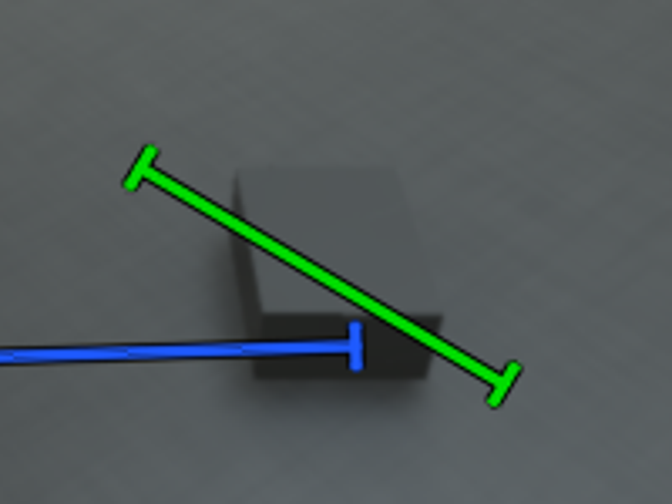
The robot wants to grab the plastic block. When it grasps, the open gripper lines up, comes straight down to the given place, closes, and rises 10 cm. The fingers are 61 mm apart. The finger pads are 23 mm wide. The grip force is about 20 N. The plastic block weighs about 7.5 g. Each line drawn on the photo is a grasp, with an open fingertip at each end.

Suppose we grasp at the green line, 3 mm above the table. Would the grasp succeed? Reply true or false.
true
